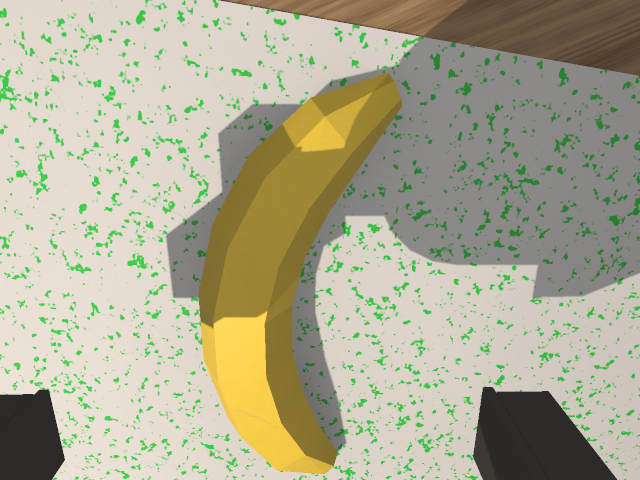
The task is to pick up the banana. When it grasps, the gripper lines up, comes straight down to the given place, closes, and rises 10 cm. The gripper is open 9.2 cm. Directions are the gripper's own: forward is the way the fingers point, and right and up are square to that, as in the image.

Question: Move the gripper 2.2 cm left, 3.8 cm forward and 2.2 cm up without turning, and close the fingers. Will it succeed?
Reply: Yes.

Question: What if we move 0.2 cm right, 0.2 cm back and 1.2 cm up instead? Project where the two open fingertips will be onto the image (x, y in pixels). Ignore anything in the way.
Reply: (51, 384) and (496, 381)

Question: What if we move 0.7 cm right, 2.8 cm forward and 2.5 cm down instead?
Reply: (149, 424) and (457, 422)

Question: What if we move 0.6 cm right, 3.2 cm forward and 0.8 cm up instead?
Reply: (136, 321) and (461, 320)
